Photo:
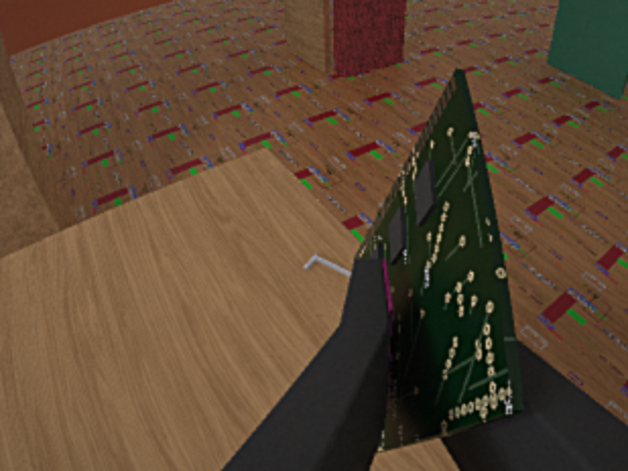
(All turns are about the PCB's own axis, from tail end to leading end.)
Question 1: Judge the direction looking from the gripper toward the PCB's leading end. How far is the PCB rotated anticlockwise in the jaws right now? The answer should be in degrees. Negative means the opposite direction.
-15
